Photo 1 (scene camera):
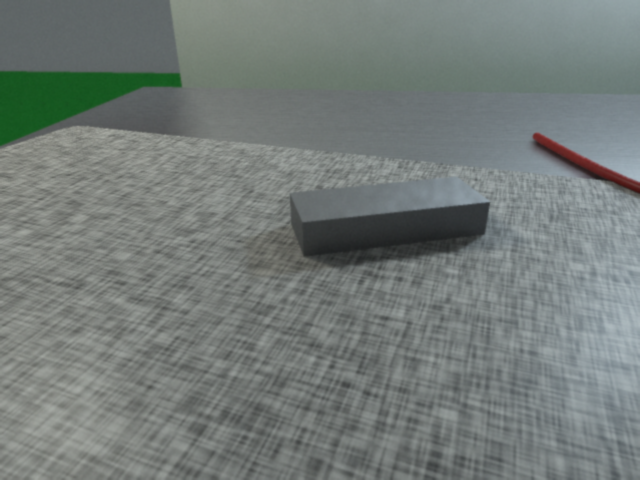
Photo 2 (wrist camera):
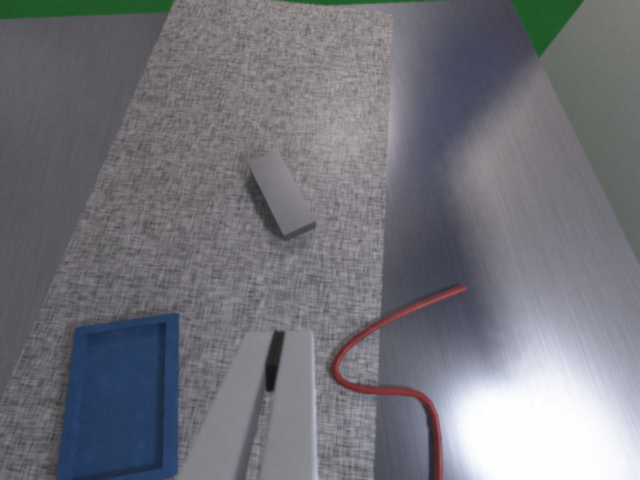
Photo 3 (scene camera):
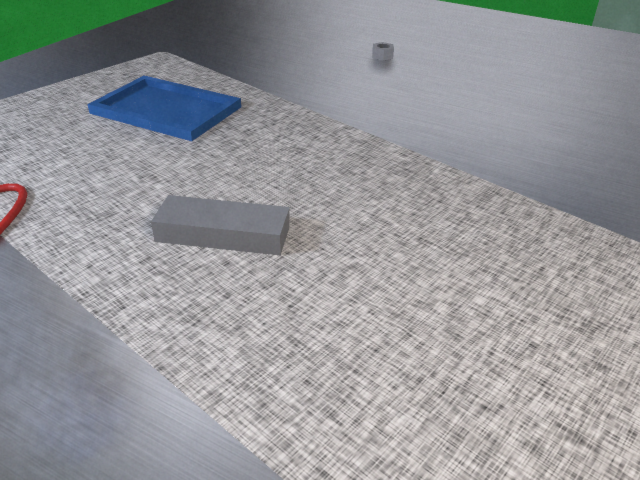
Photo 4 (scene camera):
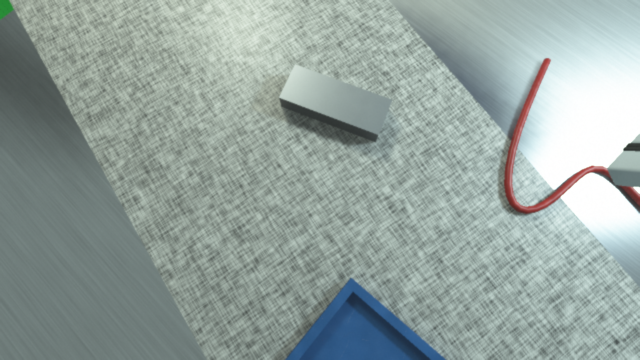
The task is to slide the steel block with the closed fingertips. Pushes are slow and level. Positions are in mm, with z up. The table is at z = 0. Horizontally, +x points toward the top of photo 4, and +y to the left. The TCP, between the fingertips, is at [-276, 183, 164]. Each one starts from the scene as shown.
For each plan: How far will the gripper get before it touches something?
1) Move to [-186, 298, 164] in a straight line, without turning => All the way
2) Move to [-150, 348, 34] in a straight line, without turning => All the way
